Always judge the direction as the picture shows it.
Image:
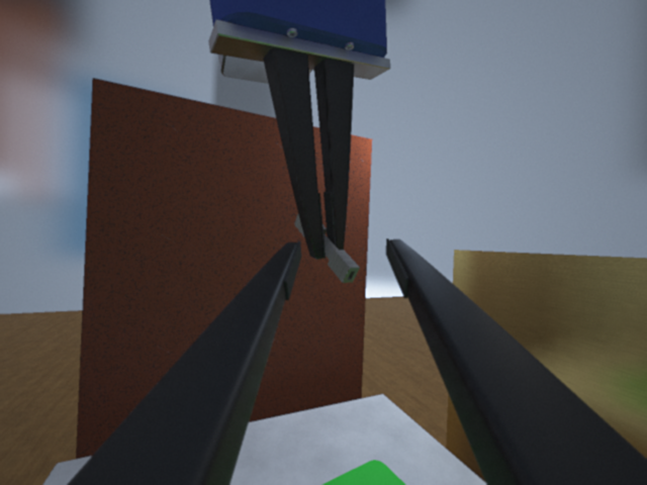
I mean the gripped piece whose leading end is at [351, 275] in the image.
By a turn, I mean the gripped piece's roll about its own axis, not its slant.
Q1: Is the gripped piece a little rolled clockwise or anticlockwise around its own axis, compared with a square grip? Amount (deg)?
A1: clockwise, 12°
